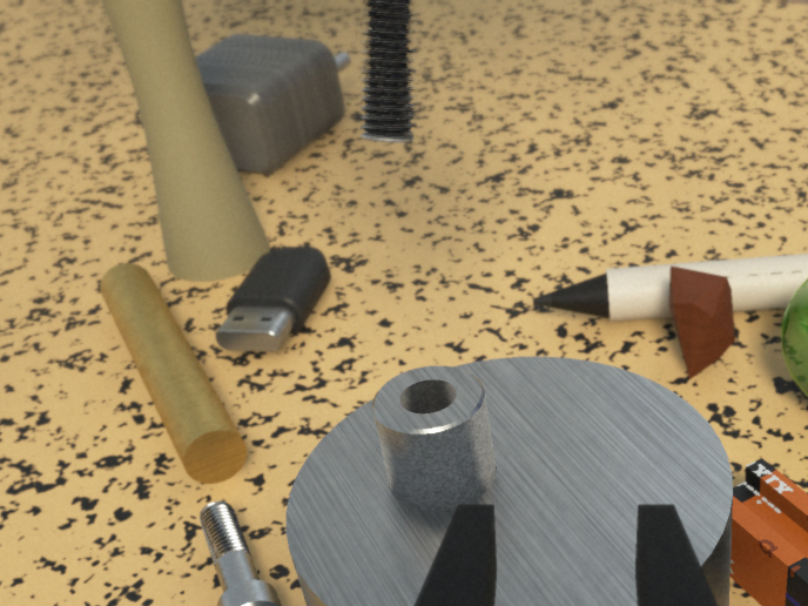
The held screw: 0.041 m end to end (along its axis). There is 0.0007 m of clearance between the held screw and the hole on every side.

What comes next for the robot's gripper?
Swing the held screw's back end 11 degrees left and 16 degrees toward the camera, pivoting on its tip. Move the held screw 1 mm left. Then push it straight in.
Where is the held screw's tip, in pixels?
[387, 139]
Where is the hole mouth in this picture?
[428, 396]
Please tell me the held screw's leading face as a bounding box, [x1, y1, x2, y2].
[360, 136, 414, 142]
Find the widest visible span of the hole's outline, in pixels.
57 px
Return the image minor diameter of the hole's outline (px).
33 px
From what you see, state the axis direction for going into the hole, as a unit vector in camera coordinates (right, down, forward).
[0.07, 0.77, 0.63]
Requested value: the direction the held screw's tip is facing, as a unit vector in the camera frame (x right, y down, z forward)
[-0.07, 0.93, 0.36]
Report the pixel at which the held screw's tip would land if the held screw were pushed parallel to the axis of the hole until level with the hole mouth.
[433, 395]
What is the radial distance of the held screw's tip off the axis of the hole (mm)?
1 mm
